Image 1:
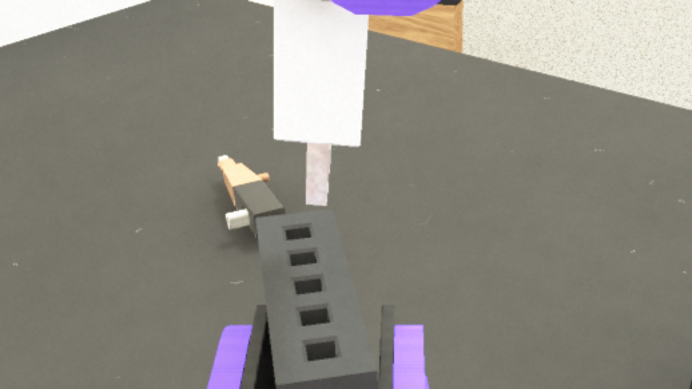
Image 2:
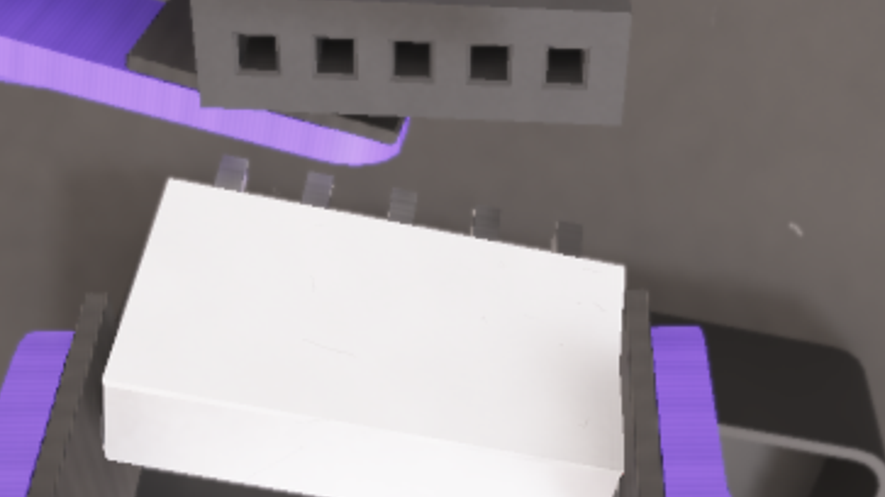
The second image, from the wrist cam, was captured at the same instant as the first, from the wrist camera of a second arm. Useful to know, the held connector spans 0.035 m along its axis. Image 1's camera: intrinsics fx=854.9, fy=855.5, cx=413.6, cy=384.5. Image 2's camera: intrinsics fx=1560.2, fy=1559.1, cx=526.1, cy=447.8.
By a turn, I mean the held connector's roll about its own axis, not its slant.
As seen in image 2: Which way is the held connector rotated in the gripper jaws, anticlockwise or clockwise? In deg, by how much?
Clockwise, 12°
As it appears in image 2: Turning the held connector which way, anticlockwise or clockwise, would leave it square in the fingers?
Anticlockwise
